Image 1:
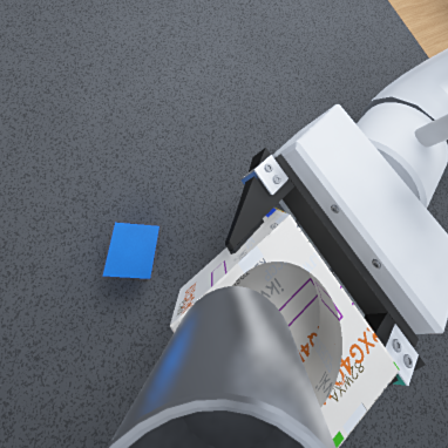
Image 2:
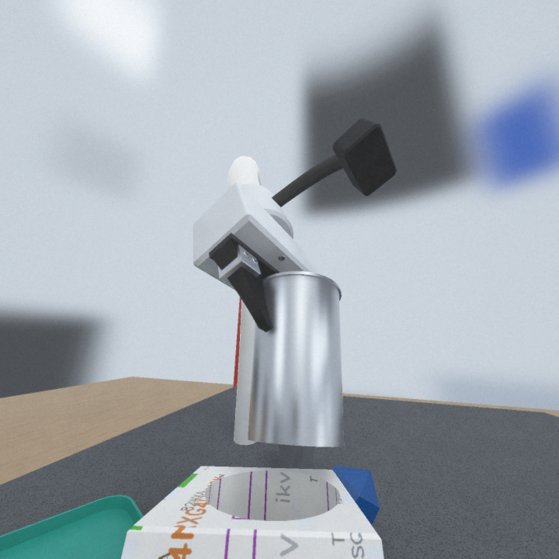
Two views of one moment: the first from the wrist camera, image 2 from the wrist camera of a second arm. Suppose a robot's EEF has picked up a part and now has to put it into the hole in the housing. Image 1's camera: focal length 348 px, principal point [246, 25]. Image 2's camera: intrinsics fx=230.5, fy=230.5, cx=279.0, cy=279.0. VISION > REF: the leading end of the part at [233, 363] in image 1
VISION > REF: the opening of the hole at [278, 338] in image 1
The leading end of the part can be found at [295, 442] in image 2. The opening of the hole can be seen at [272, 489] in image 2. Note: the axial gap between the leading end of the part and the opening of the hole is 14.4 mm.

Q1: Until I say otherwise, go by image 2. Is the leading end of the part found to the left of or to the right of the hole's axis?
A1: right

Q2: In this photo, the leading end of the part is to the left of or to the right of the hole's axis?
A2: right

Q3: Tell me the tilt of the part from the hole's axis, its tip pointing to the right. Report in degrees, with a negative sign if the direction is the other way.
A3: -2

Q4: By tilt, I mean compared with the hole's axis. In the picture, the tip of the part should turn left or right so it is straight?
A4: right

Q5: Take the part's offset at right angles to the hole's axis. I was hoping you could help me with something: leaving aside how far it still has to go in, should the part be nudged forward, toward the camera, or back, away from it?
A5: forward

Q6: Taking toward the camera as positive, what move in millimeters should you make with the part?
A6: 18 mm

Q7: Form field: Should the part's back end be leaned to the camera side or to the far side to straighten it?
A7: The back end should be leaned 5° to the camera side.

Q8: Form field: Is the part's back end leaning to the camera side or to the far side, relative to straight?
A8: The back end leans 5° to the far side.
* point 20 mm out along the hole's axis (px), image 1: [288, 361]
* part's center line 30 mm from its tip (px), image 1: [229, 416]
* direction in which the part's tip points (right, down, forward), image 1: [0.00, 0.37, 0.93]
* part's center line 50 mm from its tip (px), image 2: [296, 346]
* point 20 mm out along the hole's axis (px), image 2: [274, 433]
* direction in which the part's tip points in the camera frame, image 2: [-0.05, 0.84, -0.53]
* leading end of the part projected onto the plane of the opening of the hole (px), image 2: [295, 477]
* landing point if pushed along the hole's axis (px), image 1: [231, 346]

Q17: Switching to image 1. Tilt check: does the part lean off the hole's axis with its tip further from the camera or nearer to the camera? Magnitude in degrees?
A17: 0°
